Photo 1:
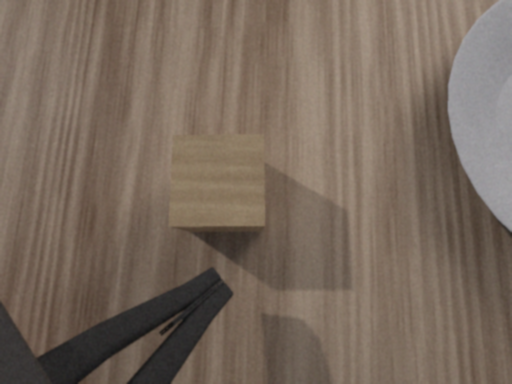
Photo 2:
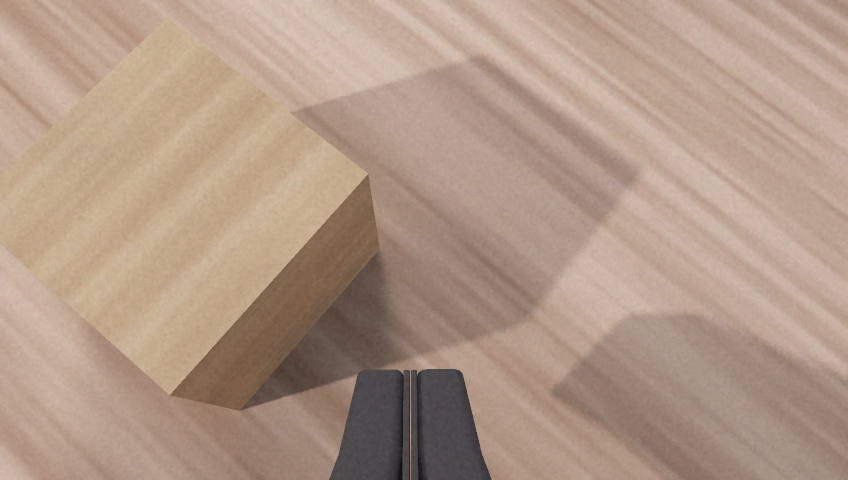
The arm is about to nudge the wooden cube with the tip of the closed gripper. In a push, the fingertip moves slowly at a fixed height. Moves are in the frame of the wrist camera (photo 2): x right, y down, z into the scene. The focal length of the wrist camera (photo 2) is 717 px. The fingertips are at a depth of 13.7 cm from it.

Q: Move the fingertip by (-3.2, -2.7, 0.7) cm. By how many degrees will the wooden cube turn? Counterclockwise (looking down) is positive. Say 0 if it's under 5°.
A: 0

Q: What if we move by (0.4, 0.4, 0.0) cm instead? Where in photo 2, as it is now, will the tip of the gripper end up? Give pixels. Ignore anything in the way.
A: (429, 430)

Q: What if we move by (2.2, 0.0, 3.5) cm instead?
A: (504, 375)
